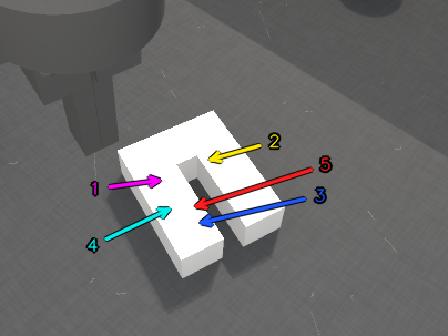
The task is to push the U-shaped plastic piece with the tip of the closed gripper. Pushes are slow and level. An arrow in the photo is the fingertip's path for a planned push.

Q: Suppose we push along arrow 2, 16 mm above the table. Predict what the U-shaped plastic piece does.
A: It slides, and turns counterclockwise by about 10° (seen from above).
